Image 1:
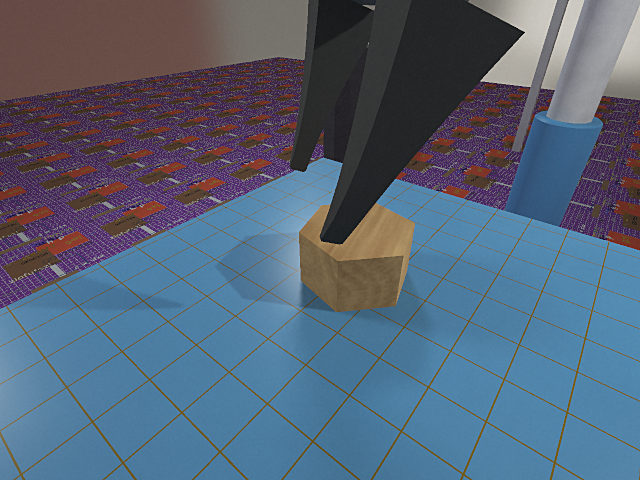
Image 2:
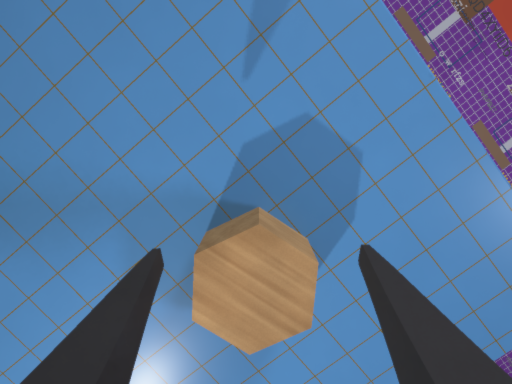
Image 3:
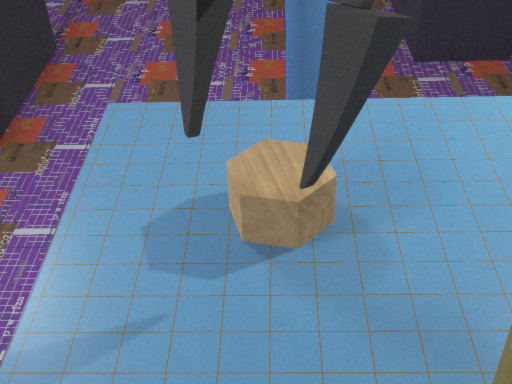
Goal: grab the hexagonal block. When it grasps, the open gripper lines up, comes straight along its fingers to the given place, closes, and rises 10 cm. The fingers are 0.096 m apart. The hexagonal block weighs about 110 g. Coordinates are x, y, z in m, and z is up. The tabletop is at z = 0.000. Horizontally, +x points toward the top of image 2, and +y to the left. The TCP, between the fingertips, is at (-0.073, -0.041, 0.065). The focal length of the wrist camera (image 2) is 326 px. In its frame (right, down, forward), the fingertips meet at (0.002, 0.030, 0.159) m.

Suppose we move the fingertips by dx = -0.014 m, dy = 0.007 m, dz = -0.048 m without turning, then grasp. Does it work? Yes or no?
Yes

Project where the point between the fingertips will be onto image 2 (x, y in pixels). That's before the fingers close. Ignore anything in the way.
(249, 247)
